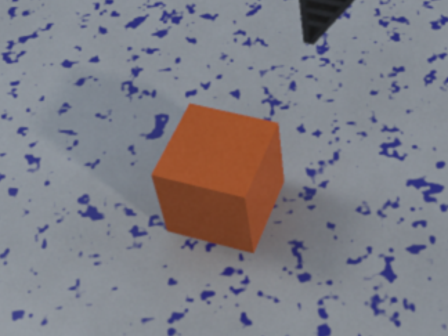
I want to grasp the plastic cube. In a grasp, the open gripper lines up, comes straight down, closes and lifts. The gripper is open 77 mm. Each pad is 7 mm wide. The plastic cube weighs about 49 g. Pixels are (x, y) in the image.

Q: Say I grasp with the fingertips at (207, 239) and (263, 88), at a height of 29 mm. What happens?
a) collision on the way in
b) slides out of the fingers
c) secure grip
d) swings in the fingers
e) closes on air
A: c
